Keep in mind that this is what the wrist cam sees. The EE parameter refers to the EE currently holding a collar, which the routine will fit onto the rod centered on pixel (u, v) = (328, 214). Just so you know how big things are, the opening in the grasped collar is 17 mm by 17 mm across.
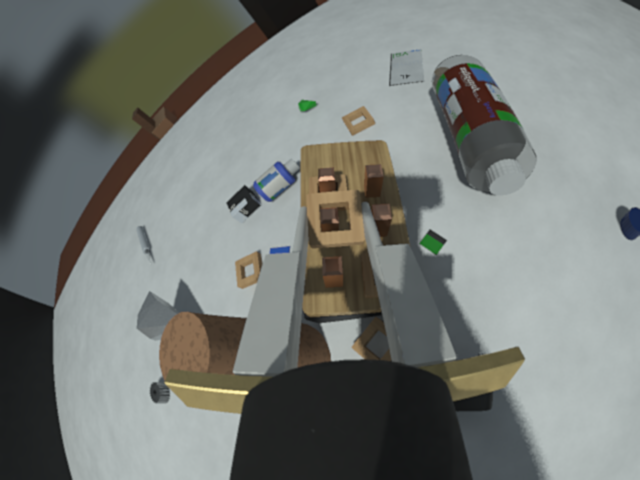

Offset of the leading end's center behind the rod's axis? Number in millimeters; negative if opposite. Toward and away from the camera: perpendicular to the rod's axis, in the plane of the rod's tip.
-16
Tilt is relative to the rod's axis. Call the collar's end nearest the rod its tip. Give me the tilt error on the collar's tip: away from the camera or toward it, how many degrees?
Away from the camera, 11°
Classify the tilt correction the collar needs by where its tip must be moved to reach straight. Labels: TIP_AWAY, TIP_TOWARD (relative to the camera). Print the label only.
TIP_TOWARD
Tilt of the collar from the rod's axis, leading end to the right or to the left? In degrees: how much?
1 degree right
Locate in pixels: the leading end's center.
x=335, y=221
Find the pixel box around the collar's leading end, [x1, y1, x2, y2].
[308, 194, 364, 248]
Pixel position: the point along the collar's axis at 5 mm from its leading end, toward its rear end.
x=334, y=218
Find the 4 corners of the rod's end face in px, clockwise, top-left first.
x=322, y=209, x=334, y=208, x=335, y=218, x=322, y=219
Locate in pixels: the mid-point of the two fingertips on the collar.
x=334, y=213
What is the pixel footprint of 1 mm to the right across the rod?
1.5
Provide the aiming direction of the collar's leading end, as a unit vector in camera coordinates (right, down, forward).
[0.10, 0.24, 0.96]
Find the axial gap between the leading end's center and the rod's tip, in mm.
18
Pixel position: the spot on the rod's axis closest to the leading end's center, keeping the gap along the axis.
x=327, y=198
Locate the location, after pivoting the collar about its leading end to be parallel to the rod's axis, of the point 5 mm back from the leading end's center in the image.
x=335, y=216
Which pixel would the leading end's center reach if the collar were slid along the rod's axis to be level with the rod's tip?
x=336, y=234
